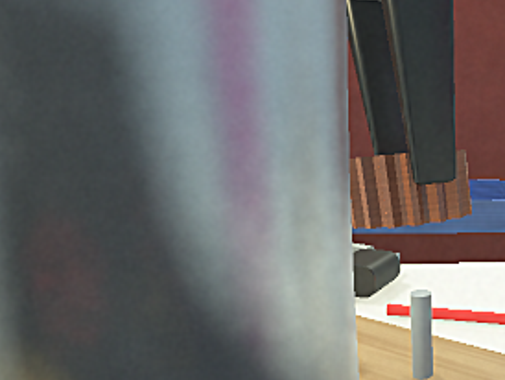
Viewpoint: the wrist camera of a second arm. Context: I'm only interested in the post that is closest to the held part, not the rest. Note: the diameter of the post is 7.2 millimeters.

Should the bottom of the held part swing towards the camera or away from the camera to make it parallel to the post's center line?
Away
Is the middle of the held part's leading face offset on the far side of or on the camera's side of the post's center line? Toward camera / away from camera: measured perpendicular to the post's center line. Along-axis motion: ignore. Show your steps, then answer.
Bottom at (413, 218), post at (420, 293)
Gap along the axis ≈ 27.1 mm
Pushed straight on, it lands at (415, 301)
Its miss has a component of 8.4 px towards the camera
Scale that way ≈ 1.1 px/mm
Offset = 8.4 / 1.1 = 7.6 mm
Final answer: Camera's side
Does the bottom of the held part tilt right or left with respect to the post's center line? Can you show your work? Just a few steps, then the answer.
Bottom at (413, 218)
10 mm back along its center line: (409, 185)
If it were straight, that would be at (412, 185)
The difference has a component of 3.3 px left
At about 3.41 px/mm, that's 3.3 / 3.41 = 1.0 mm
Its tail end leans asin(1.0 / 10) = 6° that way, so its bottom points right
Final answer: Right
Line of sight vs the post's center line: 69°
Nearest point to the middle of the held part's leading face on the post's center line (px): (418, 213)
